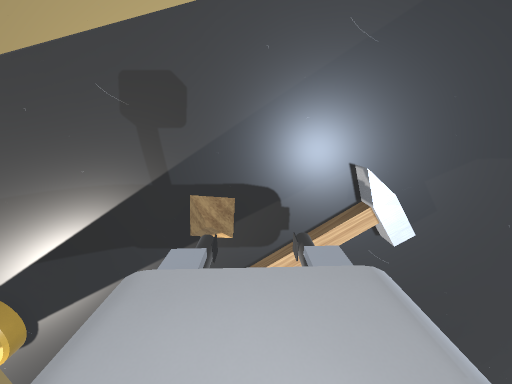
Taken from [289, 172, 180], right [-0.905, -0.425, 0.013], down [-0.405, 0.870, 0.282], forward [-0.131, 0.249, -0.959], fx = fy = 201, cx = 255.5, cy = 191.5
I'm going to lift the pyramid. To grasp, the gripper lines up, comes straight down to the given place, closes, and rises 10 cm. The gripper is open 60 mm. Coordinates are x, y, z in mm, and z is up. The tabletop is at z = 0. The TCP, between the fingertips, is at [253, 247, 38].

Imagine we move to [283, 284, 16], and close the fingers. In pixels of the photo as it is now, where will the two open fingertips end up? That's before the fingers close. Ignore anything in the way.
[175, 250] and [240, 249]

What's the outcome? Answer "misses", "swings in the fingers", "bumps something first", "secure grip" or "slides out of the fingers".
misses

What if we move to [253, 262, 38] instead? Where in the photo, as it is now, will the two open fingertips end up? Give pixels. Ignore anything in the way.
[210, 257] and [284, 255]

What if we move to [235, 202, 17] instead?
[260, 193] and [330, 192]

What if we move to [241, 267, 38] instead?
[221, 267] and [294, 266]

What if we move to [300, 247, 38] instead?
[159, 219] and [238, 217]

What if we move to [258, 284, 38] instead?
[195, 275] and [267, 274]

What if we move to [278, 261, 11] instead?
[191, 230] and [256, 228]

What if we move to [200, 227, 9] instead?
[282, 229] and [346, 228]
